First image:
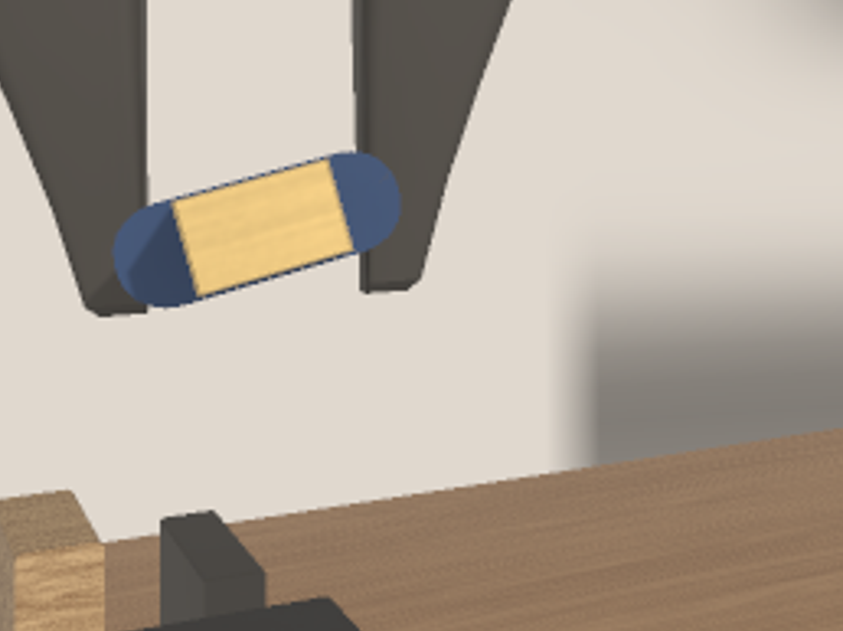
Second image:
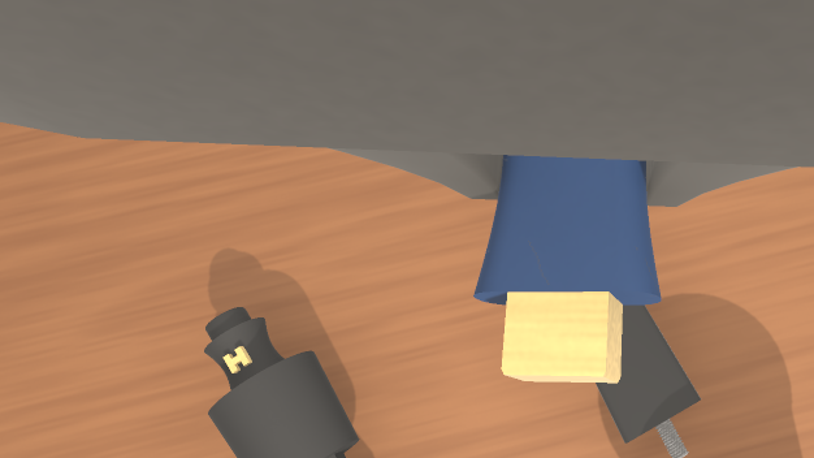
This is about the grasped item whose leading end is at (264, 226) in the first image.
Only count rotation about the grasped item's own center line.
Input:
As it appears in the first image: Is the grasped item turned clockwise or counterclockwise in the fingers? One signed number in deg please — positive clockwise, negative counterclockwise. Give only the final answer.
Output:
-13

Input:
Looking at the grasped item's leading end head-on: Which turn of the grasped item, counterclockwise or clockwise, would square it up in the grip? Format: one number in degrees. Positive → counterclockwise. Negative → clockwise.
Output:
-13
